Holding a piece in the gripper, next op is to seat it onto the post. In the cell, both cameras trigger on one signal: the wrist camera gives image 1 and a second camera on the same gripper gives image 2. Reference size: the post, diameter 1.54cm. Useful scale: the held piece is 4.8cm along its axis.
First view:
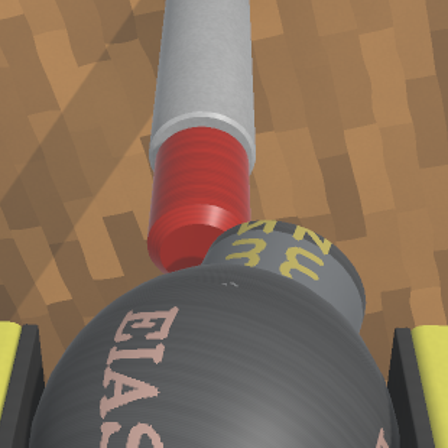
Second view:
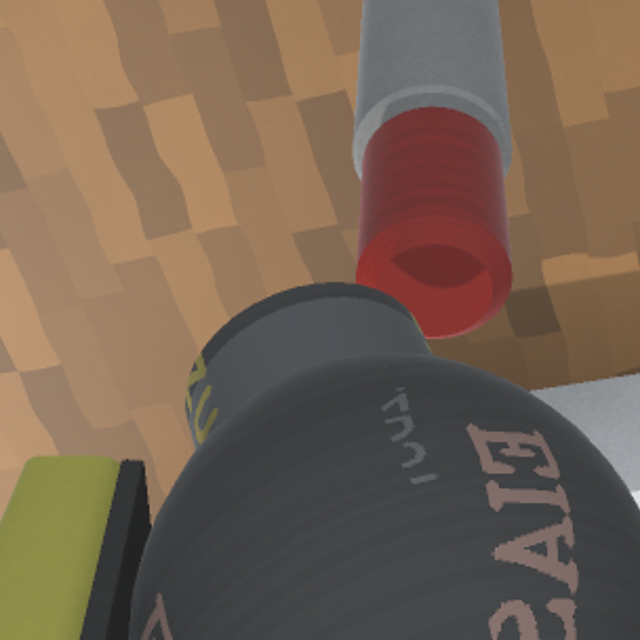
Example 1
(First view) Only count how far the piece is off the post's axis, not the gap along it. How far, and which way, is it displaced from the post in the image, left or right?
11.8 mm right

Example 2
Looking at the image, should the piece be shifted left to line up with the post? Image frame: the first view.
Yes

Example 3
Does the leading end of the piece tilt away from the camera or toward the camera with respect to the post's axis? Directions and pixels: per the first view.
Away

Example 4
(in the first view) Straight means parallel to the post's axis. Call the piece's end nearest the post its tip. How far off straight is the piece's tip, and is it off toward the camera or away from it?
2°, away from the camera

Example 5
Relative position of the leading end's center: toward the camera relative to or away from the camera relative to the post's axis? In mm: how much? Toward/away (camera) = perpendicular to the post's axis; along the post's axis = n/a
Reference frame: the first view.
Toward, 2.3 mm

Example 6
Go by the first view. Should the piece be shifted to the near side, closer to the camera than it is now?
No

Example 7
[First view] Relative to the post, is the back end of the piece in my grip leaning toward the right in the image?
No

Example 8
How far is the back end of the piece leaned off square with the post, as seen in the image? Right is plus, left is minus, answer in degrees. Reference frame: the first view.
-18°
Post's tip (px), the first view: (198,254)
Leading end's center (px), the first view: (283,287)
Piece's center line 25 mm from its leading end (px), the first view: (226,427)
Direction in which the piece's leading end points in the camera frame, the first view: [0.30, -0.46, 0.83]
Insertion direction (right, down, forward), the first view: [0.00, -0.51, 0.86]
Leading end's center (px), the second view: (307,378)
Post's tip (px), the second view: (434,291)
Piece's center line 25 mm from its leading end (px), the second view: (386,592)
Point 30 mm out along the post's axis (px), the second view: (437,530)
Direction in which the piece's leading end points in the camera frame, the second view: [-0.31, -0.51, 0.80]
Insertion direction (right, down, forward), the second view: [0.00, -0.51, 0.86]
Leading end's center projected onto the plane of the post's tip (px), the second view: (313,311)
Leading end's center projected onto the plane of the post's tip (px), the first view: (280,241)
